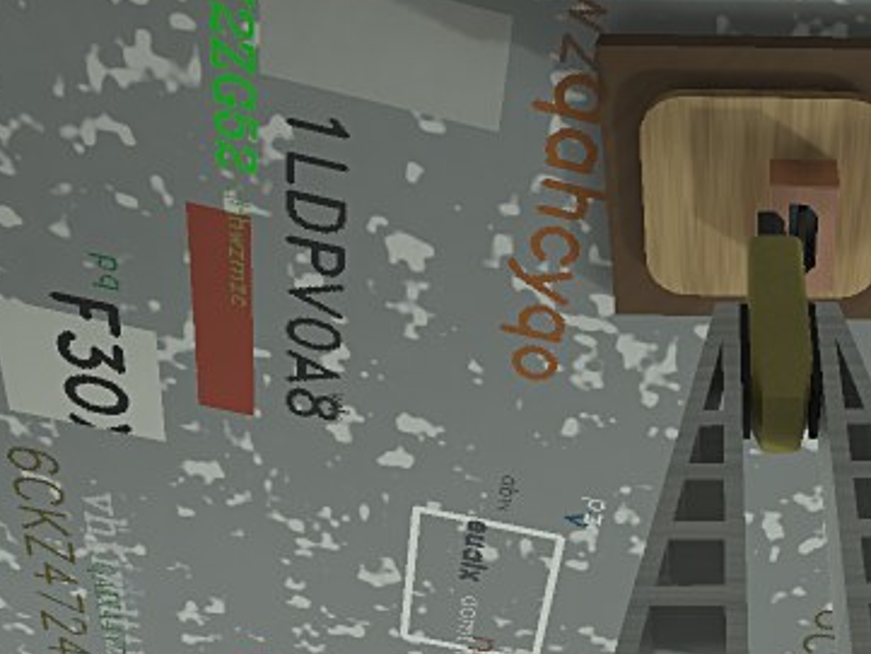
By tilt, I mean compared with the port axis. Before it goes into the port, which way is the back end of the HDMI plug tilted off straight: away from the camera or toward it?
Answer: The back end is tilted 13° away from the camera.
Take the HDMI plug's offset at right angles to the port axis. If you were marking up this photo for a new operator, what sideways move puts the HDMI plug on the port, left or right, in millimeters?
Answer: Right, 5.5 mm
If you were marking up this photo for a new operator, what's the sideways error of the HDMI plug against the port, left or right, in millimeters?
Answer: Left, 5.5 mm
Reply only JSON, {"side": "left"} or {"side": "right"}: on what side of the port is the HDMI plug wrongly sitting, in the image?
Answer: {"side": "left"}
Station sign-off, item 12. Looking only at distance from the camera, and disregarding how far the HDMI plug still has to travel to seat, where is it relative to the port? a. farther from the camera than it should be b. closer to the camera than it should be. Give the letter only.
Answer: b
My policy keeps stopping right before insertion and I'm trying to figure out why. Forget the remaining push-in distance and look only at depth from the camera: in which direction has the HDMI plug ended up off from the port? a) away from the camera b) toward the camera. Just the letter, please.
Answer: b
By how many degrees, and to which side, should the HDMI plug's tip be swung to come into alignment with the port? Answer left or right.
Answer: 2 degrees, right
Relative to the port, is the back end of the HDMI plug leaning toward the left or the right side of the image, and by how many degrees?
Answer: Toward the right side, 2 degrees
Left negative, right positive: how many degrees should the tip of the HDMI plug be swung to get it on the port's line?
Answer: 2°
